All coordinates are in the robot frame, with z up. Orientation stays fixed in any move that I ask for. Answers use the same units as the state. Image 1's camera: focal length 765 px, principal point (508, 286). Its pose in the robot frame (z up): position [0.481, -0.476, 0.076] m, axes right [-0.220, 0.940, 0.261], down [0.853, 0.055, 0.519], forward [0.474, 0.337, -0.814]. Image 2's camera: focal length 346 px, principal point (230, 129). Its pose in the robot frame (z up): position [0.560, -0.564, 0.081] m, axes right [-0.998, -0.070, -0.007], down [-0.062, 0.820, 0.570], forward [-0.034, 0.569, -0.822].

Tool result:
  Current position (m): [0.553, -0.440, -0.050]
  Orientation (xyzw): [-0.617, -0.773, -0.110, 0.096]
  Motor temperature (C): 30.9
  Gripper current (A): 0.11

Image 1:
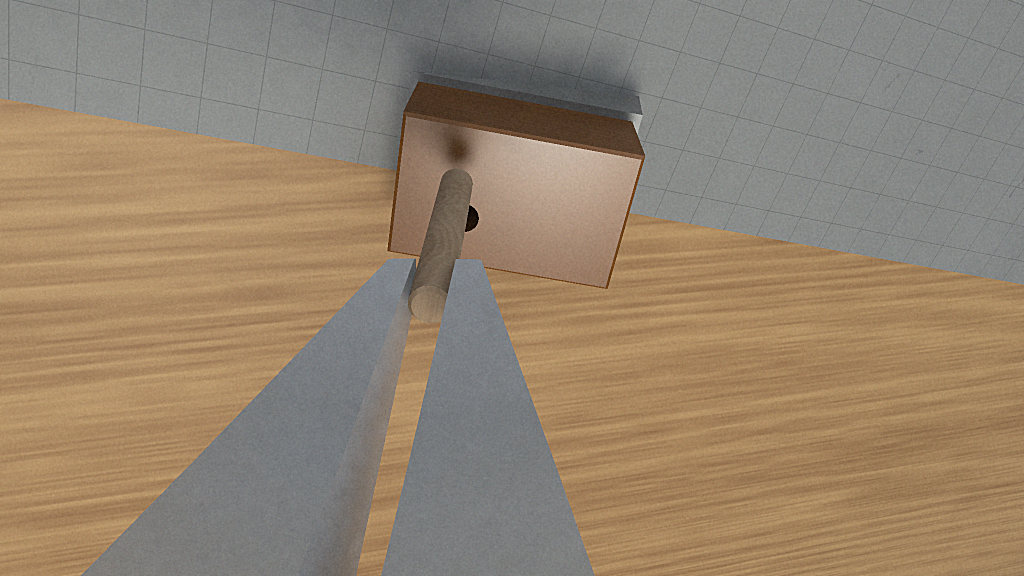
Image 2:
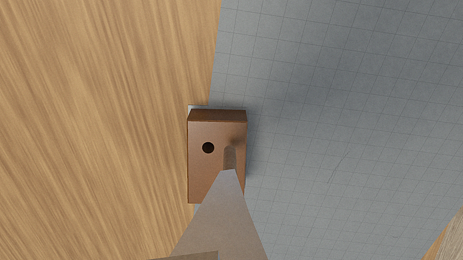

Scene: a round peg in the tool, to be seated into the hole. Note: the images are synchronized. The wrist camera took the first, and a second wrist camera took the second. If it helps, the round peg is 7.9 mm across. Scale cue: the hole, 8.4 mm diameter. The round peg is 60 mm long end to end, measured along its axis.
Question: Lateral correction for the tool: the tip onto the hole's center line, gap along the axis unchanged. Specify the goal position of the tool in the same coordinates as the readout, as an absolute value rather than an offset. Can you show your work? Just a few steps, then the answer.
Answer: Now at [0.553, -0.440, -0.050]
Move by [0.014, 0.003, 0.001]
x: 0.553 + 0.014 = 0.567
y: -0.440 + 0.003 = -0.437
z: -0.050 + 0.001 = -0.049
Final answer: [0.567, -0.437, -0.049]
